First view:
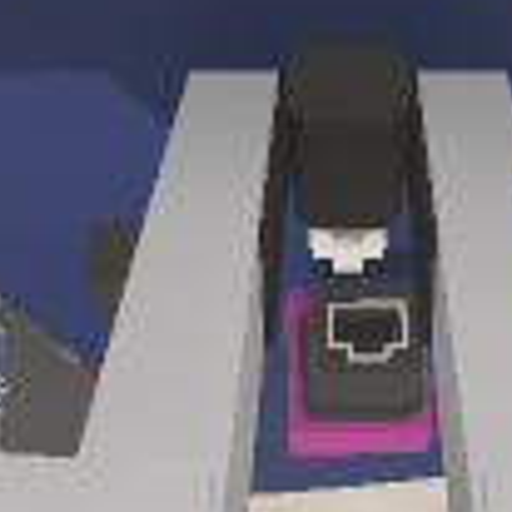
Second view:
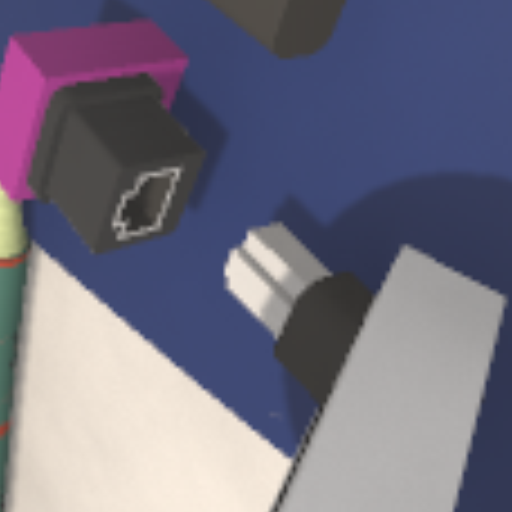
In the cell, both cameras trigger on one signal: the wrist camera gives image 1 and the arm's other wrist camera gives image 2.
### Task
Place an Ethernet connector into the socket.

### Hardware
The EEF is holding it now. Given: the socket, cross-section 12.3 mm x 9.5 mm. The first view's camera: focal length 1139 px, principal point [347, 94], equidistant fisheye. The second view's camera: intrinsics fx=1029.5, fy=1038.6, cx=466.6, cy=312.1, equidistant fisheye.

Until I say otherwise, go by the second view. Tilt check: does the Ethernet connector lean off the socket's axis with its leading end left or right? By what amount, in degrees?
Left, 2°
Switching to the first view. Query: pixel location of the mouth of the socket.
[367, 324]
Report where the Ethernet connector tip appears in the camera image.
[347, 242]
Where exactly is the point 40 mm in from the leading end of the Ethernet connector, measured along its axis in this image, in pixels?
[347, 100]
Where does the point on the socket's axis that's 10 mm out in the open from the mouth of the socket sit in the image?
[372, 299]
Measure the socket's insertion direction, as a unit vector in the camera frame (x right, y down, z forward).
[-0.07, 0.60, 0.80]
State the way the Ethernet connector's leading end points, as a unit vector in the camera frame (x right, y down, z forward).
[0.00, 0.59, 0.81]
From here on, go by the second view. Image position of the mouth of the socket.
[149, 203]
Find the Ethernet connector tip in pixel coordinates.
[252, 253]
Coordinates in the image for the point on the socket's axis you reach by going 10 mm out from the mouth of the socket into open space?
[182, 242]
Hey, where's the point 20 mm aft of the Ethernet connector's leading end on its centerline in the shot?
[332, 334]
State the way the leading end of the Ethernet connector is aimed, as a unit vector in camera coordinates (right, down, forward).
[-0.70, -0.64, 0.32]
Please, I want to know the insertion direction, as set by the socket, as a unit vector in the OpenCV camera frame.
[-0.68, -0.69, 0.27]
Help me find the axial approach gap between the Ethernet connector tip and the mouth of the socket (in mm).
19.6 mm
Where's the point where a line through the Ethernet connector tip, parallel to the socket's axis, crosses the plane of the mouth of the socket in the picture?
[183, 176]
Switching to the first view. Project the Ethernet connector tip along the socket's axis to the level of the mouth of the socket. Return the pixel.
[340, 295]
